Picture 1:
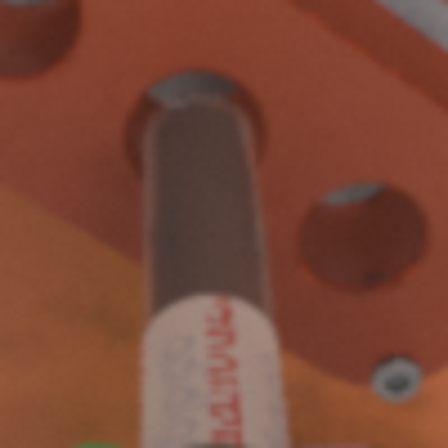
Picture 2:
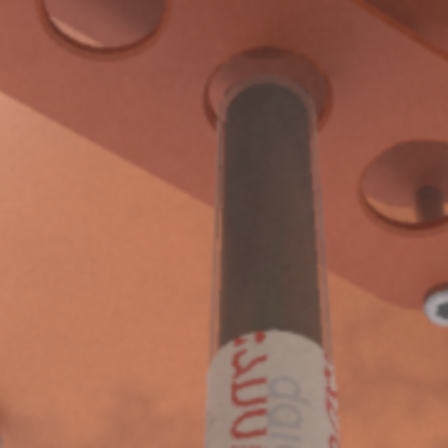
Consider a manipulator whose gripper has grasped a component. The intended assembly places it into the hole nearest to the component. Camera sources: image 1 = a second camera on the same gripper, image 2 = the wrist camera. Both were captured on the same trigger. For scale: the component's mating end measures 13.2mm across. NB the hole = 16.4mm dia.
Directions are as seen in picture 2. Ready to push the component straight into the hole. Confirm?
Yes. It's lined up and straight, so push it straight in.
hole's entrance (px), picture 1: (195, 136)
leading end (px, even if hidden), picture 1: (198, 139)
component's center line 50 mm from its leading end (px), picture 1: (211, 385)
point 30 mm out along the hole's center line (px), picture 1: (202, 268)
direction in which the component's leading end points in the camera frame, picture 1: [0.02, -0.65, 0.76]
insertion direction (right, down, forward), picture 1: [0.02, -0.65, 0.76]
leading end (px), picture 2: (266, 109)
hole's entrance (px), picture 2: (268, 100)
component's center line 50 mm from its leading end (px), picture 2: (271, 422)
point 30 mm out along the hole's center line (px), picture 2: (271, 262)
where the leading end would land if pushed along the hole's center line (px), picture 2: (266, 103)
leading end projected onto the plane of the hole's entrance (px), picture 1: (197, 133)
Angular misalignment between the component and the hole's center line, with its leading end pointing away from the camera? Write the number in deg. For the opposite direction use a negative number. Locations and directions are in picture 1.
0
